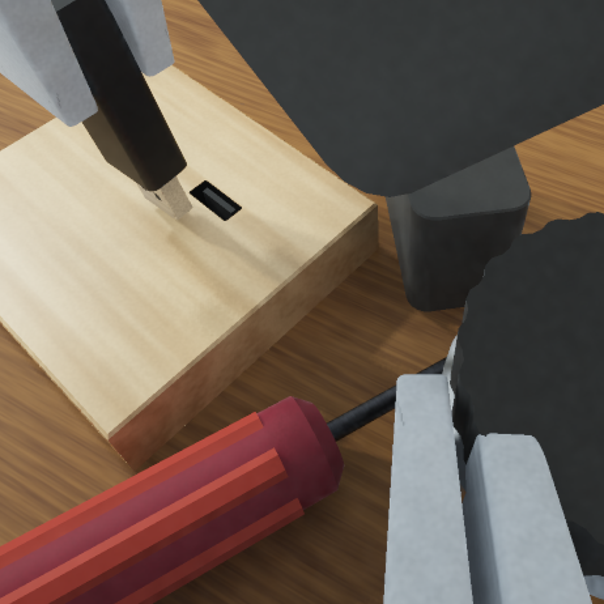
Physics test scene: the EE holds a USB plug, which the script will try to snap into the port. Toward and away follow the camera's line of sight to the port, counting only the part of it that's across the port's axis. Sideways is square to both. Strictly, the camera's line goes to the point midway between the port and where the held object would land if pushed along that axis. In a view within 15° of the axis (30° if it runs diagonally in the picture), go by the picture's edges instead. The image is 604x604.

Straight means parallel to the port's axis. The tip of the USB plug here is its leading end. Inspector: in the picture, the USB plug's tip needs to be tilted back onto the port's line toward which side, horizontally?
Left
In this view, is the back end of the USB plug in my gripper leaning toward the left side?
Yes
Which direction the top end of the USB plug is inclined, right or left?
It is inclined to the left.
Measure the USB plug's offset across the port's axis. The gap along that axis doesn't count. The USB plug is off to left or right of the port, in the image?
Left
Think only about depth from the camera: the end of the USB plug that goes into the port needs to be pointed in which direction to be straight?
Away from the camera
